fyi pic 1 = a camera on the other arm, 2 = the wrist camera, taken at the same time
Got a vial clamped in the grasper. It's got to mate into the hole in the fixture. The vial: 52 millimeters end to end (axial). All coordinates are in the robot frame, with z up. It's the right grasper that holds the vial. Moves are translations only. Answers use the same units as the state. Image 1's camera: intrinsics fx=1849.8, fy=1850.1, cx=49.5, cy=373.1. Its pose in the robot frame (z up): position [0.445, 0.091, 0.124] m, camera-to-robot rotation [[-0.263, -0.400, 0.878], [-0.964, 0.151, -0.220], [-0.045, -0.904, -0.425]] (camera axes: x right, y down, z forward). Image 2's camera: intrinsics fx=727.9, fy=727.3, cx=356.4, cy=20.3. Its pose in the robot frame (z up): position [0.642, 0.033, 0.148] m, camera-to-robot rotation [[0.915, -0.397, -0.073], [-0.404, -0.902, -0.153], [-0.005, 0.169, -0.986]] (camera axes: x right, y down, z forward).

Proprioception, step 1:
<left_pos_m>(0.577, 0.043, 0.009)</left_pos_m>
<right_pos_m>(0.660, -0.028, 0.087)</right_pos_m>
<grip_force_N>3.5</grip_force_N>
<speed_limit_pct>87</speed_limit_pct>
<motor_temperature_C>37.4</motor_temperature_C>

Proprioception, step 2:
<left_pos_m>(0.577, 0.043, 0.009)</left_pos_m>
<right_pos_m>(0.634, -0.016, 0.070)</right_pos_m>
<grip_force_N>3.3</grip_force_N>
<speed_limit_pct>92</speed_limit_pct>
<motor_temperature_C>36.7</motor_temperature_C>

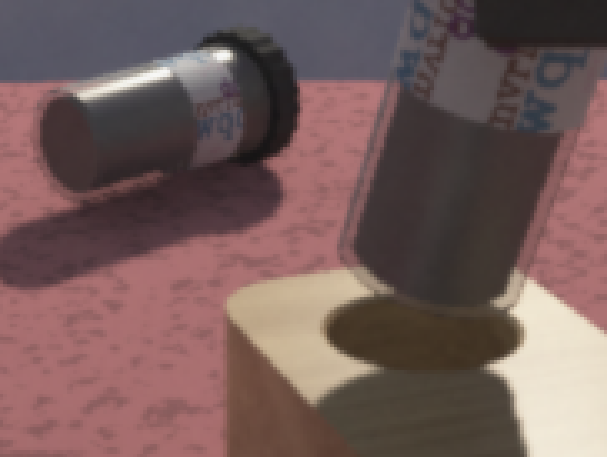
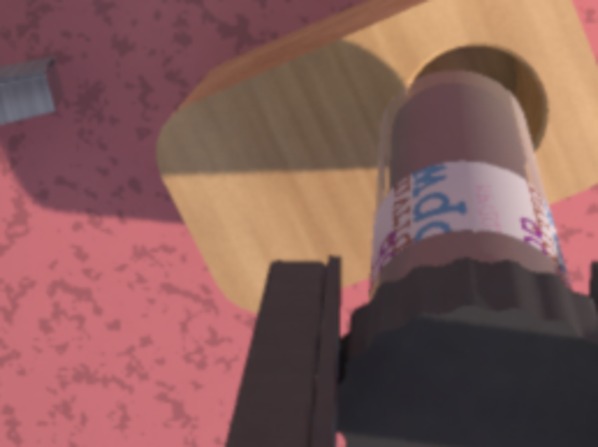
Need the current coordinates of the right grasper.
(0.634, -0.016, 0.070)
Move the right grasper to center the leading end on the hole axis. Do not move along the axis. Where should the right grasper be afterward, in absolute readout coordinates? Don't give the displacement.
(0.639, -0.018, 0.070)
